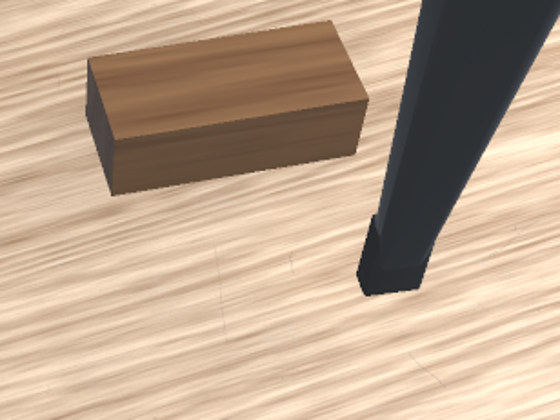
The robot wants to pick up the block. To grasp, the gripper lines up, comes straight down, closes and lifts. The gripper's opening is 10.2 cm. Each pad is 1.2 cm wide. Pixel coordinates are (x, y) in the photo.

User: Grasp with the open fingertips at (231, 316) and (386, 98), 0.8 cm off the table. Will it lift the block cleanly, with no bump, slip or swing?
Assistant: No.
